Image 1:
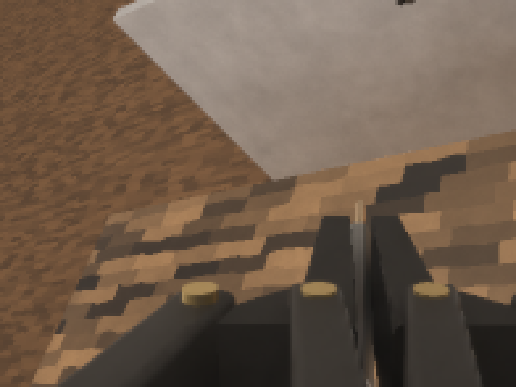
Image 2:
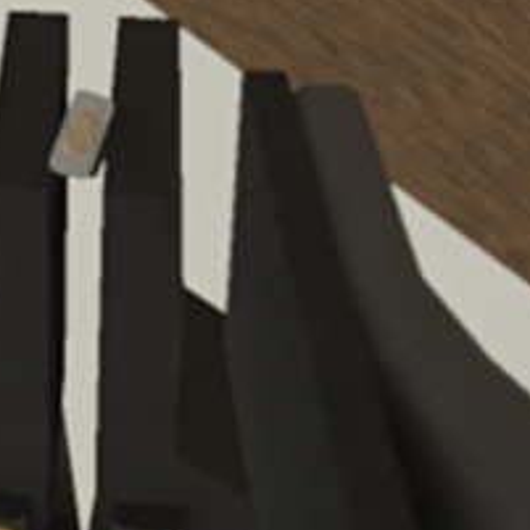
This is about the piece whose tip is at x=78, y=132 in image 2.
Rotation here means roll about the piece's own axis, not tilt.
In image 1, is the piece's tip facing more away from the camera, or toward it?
away
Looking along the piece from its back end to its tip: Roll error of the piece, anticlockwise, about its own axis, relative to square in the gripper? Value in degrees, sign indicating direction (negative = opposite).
17
